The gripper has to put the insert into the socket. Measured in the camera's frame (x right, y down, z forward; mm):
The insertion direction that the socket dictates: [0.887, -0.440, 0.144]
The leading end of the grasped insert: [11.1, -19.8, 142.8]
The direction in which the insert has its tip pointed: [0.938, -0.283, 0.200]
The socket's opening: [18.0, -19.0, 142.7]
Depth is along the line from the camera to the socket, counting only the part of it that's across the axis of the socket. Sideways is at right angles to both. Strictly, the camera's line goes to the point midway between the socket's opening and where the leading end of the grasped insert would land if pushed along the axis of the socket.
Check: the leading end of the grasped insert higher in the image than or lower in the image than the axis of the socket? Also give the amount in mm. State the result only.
higher, 3.8 mm
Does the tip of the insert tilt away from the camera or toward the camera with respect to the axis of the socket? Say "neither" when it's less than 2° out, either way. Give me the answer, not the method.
away
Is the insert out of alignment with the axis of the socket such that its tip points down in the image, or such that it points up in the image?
down
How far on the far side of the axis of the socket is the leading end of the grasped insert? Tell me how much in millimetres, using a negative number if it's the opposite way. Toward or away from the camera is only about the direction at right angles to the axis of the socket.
+1.2
